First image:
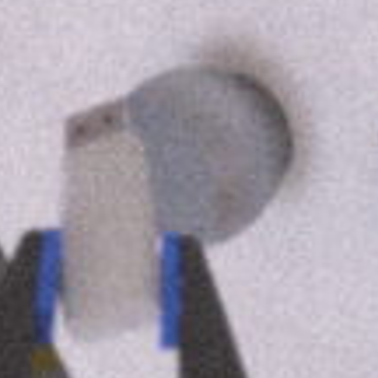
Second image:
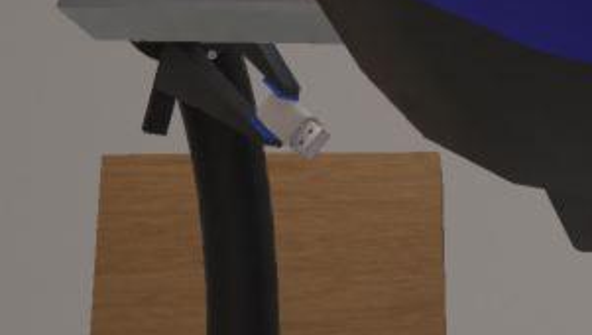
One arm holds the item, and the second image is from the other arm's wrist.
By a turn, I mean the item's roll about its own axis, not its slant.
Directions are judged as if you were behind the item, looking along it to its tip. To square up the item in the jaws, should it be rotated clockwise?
yes
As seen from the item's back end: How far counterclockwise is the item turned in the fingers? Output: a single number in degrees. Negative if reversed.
25
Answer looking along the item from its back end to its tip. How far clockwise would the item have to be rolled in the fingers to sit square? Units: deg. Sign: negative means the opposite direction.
25
